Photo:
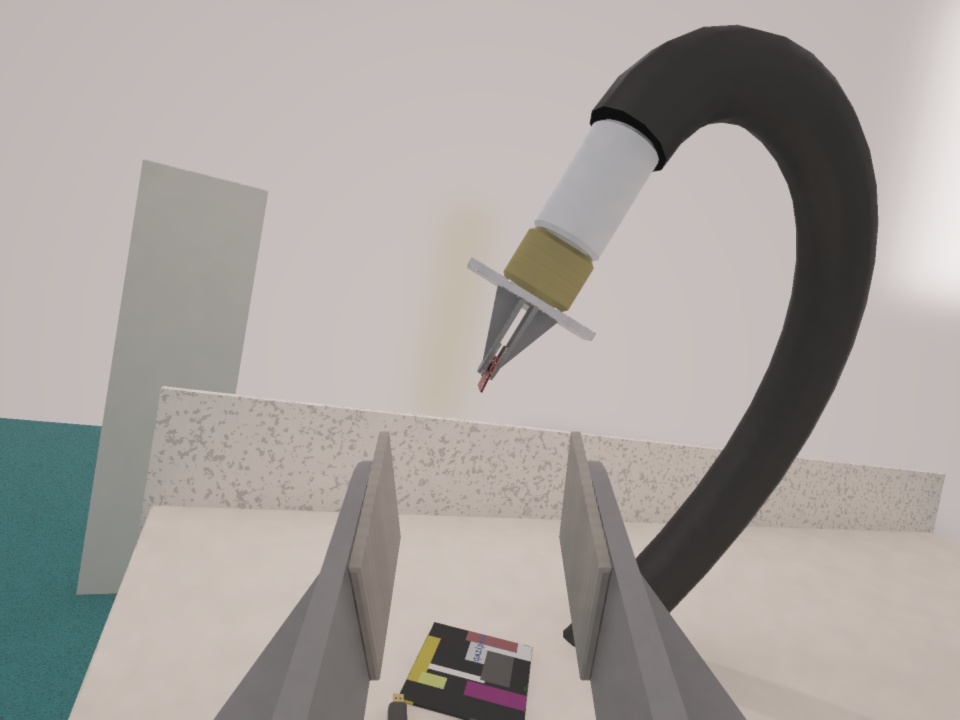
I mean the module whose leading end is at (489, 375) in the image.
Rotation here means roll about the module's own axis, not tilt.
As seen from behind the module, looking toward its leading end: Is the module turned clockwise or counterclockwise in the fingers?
Clockwise
